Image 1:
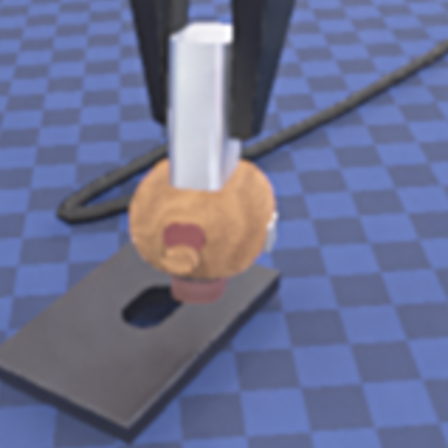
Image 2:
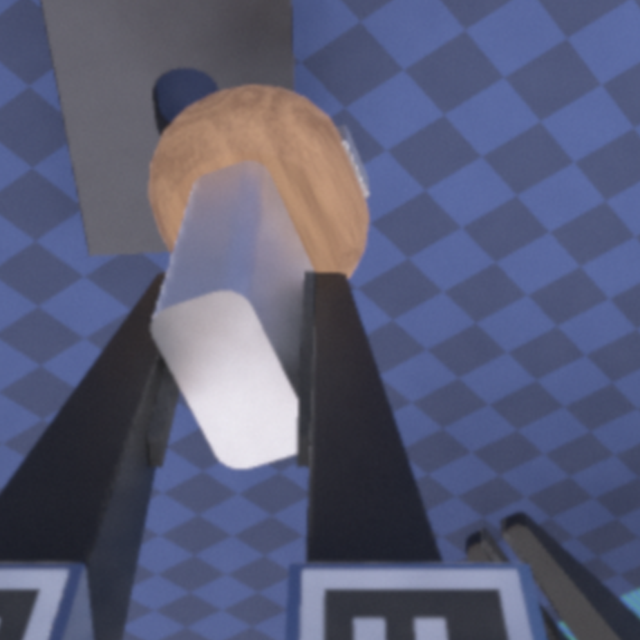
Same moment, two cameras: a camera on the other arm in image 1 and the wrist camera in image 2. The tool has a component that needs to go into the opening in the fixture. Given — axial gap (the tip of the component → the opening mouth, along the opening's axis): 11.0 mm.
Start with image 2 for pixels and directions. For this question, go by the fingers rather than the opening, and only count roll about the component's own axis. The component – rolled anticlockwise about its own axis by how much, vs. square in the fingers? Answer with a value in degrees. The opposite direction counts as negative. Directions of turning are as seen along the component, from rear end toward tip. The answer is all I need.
21
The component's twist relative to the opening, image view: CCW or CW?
CCW
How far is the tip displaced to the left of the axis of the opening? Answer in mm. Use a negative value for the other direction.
-14.3
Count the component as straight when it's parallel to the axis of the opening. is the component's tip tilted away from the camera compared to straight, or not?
yes
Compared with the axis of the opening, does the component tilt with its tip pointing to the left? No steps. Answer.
No
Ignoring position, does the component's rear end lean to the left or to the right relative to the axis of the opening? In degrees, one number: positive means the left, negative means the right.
5
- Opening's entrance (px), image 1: [153, 305]
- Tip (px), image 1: [200, 287]
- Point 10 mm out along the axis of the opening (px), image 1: [150, 271]
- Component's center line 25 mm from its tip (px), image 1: [204, 180]
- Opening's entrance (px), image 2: [187, 109]
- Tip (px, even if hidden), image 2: [268, 147]
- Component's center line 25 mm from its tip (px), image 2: [256, 229]
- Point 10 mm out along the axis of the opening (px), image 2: [182, 145]
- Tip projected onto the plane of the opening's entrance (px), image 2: [267, 107]
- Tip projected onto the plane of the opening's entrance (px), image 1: [201, 326]
